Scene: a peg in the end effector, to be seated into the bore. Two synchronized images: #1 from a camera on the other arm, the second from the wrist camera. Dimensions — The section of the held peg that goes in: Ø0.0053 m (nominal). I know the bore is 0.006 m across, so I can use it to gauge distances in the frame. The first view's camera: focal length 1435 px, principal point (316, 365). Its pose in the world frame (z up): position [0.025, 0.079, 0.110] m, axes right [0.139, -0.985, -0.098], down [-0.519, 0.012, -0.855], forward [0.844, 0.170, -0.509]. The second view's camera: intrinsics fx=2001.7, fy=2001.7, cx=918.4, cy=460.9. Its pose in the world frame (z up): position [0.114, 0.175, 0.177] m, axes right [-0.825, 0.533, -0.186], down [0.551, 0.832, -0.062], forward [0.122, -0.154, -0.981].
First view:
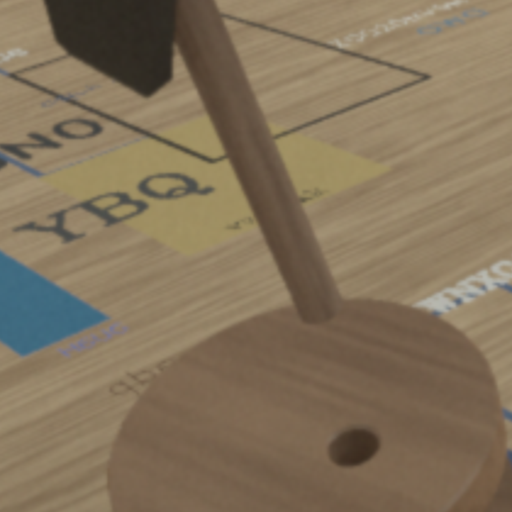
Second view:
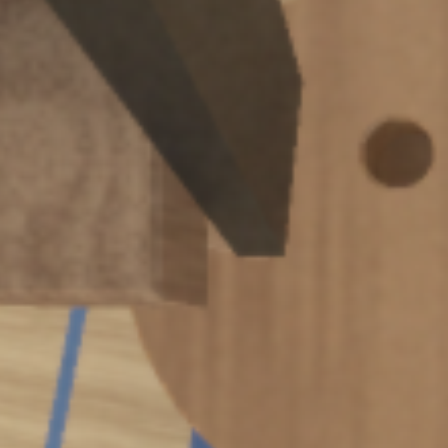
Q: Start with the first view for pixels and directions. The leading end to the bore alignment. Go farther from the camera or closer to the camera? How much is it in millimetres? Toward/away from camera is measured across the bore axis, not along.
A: 12.0 mm closer
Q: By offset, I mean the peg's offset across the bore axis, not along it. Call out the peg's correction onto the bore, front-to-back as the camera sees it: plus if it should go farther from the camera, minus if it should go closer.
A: -12.0 mm
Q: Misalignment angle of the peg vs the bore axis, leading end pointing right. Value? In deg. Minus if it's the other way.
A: 5
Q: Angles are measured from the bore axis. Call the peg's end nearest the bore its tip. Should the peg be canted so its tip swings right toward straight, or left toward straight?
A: Left
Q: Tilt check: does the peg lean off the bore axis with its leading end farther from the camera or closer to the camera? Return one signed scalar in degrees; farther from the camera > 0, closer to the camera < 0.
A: -2
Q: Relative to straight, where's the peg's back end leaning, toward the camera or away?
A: It's leaning away from the camera.
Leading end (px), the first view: (321, 309)
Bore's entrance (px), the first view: (352, 445)
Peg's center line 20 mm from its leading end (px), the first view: (259, 167)
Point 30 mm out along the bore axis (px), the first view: (285, 233)
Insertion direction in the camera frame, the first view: [0.24, 0.74, 0.63]
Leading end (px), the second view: (256, 226)
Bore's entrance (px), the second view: (397, 152)
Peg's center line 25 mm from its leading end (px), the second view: (164, 194)
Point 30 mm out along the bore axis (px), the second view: (302, 60)
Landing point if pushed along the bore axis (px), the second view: (292, 248)
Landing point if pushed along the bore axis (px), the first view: (342, 376)
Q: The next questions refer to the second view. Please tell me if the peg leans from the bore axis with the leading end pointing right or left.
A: Left
